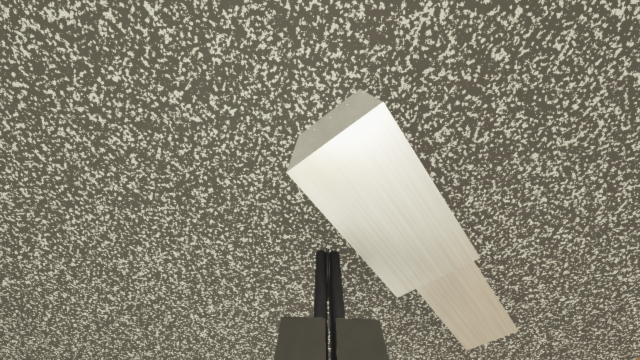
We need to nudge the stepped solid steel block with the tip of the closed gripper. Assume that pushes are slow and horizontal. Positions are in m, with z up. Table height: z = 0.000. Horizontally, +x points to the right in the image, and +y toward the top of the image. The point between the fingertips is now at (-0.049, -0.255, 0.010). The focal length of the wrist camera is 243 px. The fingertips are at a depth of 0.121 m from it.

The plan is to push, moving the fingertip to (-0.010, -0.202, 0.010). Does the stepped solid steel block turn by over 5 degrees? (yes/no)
yes

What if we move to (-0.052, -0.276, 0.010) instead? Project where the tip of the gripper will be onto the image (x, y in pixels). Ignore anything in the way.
(322, 290)
